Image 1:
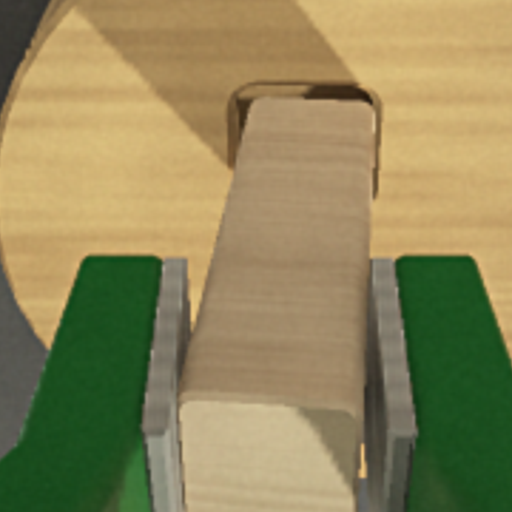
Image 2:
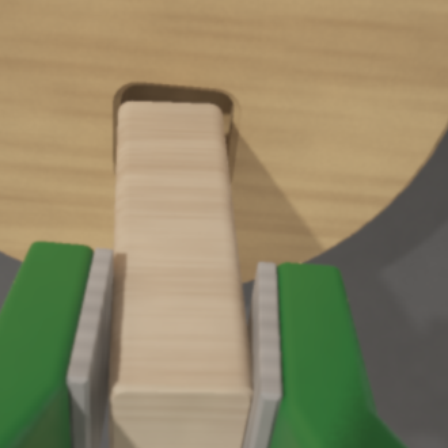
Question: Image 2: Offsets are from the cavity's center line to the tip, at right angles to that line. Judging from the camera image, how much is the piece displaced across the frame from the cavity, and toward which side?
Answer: 1.0 mm toward the left

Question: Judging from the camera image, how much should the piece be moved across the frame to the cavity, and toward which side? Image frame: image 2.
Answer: 1.0 mm toward the right

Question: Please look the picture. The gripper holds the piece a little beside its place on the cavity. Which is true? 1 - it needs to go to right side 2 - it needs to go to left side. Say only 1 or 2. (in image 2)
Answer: 1

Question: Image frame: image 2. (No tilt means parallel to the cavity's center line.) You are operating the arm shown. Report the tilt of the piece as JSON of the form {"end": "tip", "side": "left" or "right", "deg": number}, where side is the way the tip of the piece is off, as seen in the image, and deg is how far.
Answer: {"end": "tip", "side": "left", "deg": 5}

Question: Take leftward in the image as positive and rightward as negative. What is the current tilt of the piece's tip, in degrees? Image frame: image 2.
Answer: 5°
